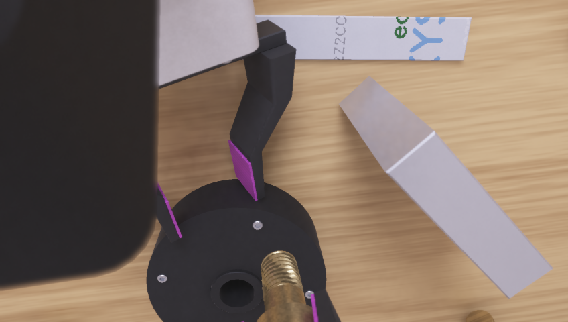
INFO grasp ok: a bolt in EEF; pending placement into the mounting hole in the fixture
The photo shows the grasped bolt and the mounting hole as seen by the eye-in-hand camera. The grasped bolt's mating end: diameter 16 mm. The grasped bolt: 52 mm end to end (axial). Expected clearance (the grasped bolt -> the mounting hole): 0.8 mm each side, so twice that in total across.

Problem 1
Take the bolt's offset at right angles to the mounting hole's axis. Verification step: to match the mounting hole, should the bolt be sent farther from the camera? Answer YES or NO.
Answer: YES

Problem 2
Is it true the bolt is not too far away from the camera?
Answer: Yes

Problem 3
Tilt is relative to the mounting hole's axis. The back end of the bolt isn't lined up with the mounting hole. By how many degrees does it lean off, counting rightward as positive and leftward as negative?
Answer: +2°

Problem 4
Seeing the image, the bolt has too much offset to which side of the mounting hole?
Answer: The right
